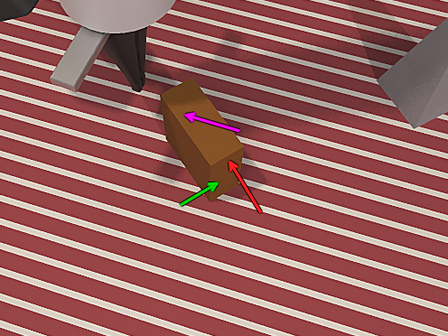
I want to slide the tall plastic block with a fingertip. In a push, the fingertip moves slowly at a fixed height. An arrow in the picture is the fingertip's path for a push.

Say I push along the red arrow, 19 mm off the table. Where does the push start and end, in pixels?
From [260, 211] to [230, 162]

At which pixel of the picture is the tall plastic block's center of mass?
[201, 142]

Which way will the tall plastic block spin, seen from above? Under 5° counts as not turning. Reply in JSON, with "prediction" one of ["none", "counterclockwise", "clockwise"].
{"prediction": "counterclockwise"}
